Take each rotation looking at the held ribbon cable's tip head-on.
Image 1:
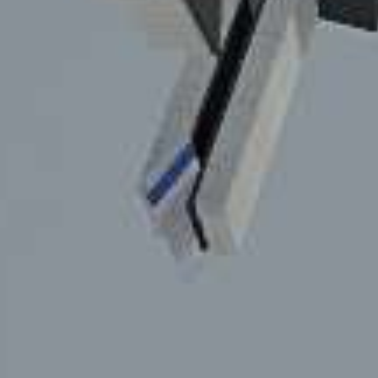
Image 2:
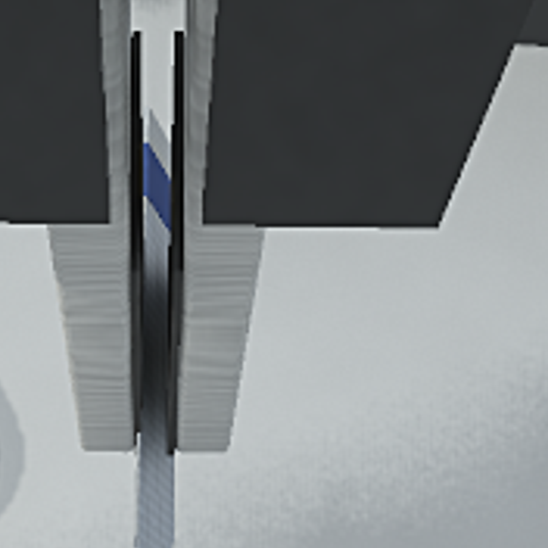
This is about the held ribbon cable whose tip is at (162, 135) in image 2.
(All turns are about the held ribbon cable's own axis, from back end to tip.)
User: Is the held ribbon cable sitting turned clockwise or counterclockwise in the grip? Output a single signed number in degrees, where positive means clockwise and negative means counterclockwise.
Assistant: 18
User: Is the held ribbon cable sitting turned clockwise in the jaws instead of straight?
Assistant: yes
